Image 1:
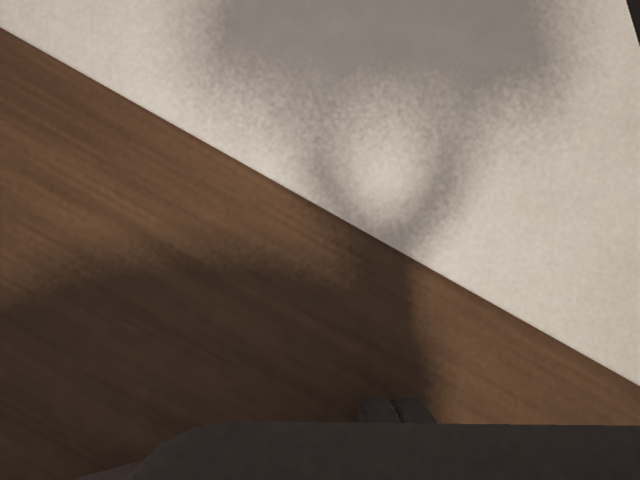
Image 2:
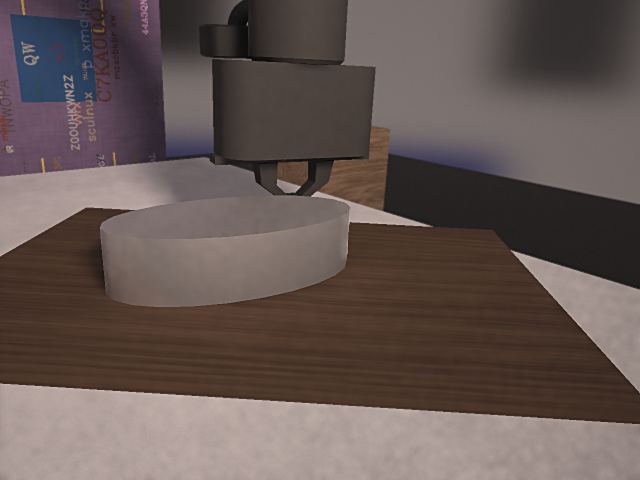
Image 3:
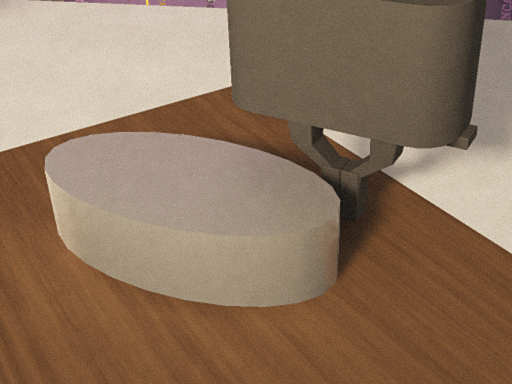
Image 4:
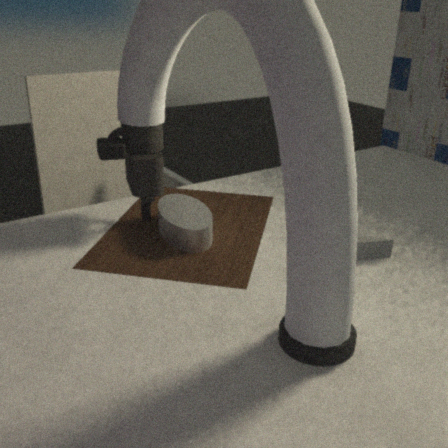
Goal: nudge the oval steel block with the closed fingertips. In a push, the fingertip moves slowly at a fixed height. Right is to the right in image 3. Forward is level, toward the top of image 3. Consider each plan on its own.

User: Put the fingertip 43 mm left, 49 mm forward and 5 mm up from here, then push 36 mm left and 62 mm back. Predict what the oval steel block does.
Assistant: It slides along with almost no turn.

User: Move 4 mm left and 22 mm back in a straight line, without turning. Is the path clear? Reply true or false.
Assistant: false

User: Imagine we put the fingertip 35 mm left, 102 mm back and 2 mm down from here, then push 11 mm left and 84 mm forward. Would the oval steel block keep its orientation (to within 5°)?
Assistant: No.
